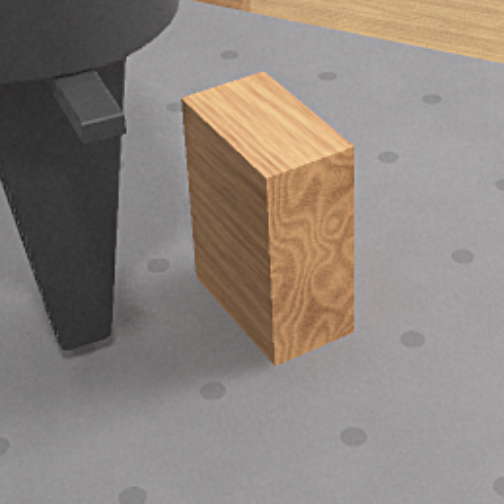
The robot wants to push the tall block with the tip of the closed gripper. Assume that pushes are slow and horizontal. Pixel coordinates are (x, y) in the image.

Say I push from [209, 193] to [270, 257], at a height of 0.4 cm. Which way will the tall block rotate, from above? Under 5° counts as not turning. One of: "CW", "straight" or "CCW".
CW
